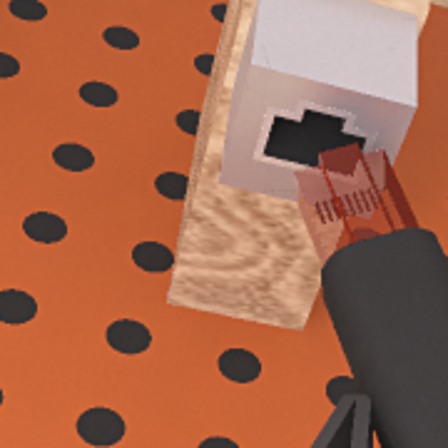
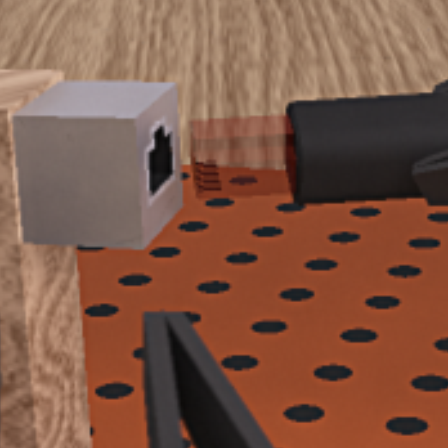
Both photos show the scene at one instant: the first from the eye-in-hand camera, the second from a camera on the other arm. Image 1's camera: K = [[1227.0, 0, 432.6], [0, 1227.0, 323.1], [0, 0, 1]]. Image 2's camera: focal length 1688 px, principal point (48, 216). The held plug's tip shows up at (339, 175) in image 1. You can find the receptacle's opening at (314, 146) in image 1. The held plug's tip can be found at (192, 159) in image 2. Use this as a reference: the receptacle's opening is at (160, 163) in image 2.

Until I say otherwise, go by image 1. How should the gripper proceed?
Tilt the held plug's tail end 20.7° to the left and 5.6° toward the viewer, pivoting on its tip. Roll it 19.3° clockwise, as seen from its tail end. Move the held plug 3.4 mm to the left and 1.0 mm toward the viewer. Then guide it straight in.
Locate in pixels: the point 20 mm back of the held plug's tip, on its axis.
(392, 299)
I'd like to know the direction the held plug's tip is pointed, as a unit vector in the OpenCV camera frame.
[-0.35, -0.79, 0.51]
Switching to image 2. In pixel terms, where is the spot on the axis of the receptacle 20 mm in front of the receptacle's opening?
(290, 168)
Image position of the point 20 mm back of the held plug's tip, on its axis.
(323, 151)
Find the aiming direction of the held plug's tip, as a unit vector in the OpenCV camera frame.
[-1.00, 0.06, 0.01]
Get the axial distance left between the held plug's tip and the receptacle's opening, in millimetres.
4.0
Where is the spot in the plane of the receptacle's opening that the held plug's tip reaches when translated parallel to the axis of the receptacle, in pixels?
(167, 158)
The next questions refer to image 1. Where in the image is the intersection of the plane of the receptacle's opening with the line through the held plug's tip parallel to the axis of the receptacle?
(341, 154)
